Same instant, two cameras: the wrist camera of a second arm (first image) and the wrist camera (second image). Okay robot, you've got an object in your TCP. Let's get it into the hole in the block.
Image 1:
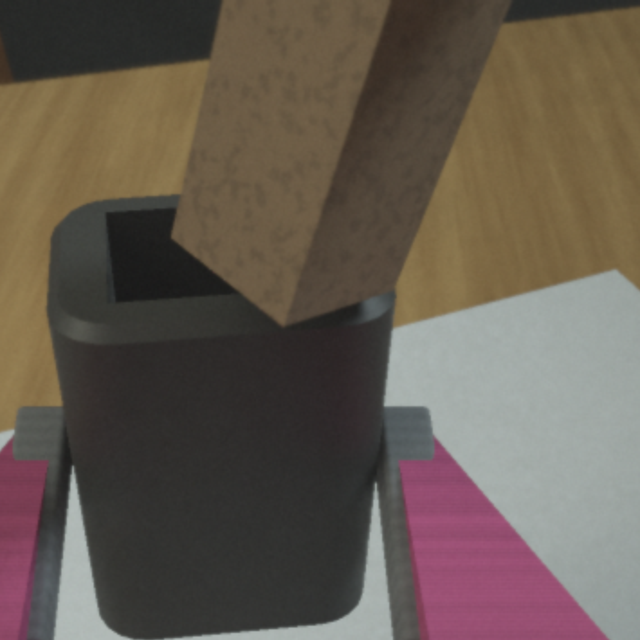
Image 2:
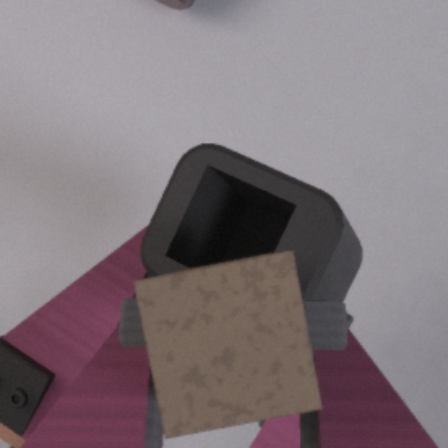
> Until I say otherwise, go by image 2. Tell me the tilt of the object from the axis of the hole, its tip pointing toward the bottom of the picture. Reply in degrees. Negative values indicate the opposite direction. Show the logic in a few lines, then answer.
Tip at (231, 303)
50 mm back along its center line: (229, 323)
If it were straight, that would be at (144, 275)
The difference has a component of 48.9 px toward the bottom of the picture
At about 7.73 px/mm, that's 48.9 / 7.73 = 6.3 mm
Its rear end leans asin(6.3 / 50) = 7° that way, so its tip points toward the top of the picture
Answer: -7
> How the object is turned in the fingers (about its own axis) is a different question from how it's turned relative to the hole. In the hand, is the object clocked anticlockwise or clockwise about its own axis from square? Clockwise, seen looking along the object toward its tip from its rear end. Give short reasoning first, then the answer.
Across its tip, its midline runs from (190, 311) to (272, 295)
Square in the fingers, that would run from (189, 303) to (273, 304)
So it's rolled about 12° anticlockwise
Answer: anticlockwise
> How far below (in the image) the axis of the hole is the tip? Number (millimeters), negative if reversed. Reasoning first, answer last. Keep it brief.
Tip at (231, 303), hole at (229, 230)
Gap along the axis ≈ 4.2 mm
Pushed straight in, it lands at (236, 305)
Its miss has a component of 74.5 px toward the bottom of the picture
Scale that way ≈ 5.23 px/mm
Offset = 74.5 / 5.23 = 14.2 mm
Answer: 14.2
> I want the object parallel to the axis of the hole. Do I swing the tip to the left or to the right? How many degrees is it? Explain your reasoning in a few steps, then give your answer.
Tip at (231, 303)
50 mm back along its center line: (229, 323)
If it were straight, that would be at (144, 275)
The difference has a component of 81.9 px to the right
At about 7.43 px/mm, that's 81.9 / 7.43 = 11.0 mm
Its rear end leans asin(11.0 / 50) = 13° that way, so its tip points to the left
Answer: 13° right
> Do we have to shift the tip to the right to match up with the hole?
no
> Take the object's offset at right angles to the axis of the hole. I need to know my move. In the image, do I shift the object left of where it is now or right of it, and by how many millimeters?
Left of it, 1.3 mm
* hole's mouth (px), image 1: (197, 248)
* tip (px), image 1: (283, 265)
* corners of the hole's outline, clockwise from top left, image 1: (105, 212), (274, 200), (301, 289), (107, 303)
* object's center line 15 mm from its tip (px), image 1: (331, 112)
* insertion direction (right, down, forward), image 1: [0.02, 0.73, 0.68]
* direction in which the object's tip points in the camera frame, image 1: [-0.23, 0.72, 0.65]
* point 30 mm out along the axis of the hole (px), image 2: (186, 201)
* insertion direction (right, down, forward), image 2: [0.23, 0.04, 0.97]
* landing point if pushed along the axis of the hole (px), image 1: (282, 304)
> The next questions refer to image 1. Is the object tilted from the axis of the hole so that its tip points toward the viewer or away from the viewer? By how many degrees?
1° toward
